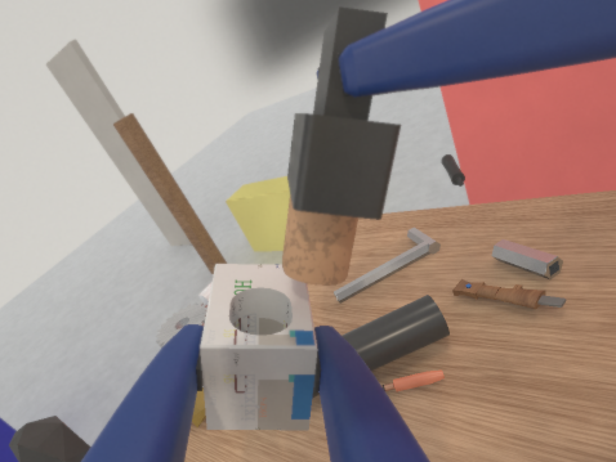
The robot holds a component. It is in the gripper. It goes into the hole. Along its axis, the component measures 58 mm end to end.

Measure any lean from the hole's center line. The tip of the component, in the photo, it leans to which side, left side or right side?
left
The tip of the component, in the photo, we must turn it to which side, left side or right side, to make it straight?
right
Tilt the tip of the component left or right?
Right
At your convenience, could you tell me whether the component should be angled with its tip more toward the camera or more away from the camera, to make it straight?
Away
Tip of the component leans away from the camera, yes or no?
No
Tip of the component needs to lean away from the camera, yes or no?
Yes
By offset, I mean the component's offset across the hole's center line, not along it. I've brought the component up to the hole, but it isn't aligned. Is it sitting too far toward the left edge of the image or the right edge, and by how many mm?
The right edge, 14 mm
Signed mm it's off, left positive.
-14 mm
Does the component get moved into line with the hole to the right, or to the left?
left
